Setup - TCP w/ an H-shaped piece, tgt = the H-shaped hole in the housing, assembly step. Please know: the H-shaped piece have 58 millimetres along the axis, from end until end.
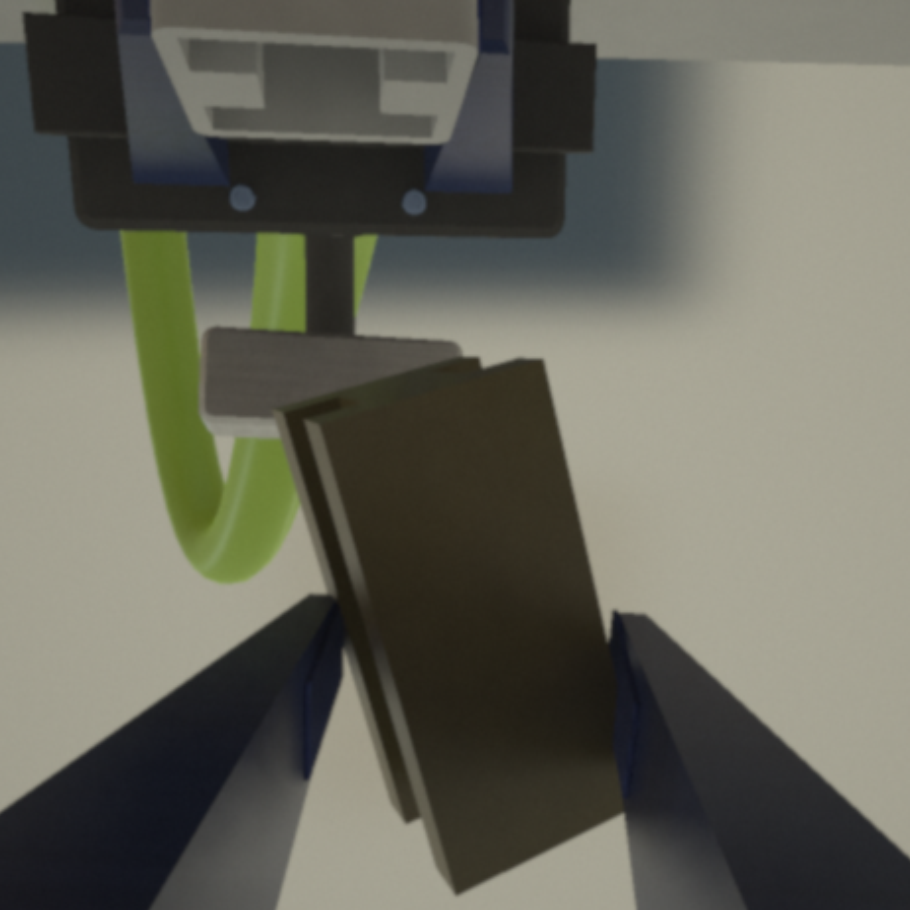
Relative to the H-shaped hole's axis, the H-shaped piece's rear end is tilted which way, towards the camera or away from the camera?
away
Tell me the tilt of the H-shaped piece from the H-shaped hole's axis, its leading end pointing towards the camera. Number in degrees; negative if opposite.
+10.7
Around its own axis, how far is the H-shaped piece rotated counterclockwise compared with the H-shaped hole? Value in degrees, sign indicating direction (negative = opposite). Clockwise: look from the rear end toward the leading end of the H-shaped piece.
-13.1
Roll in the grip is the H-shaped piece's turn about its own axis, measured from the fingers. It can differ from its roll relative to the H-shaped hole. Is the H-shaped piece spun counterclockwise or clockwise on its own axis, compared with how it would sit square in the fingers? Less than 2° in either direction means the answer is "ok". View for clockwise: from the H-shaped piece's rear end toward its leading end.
clockwise
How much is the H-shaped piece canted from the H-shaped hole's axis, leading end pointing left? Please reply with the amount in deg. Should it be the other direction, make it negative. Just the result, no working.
+13.7
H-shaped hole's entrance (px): (322, 95)
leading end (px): (399, 385)
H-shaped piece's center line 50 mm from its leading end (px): (496, 751)
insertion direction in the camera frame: [-0.02, -1.00, -0.04]
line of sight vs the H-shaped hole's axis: 70.2°
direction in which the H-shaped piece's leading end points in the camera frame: [-0.23, -0.94, -0.25]
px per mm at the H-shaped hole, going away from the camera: 3.2
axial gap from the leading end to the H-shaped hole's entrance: 33.8 mm
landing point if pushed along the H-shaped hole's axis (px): (391, 99)
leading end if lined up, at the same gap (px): (330, 385)
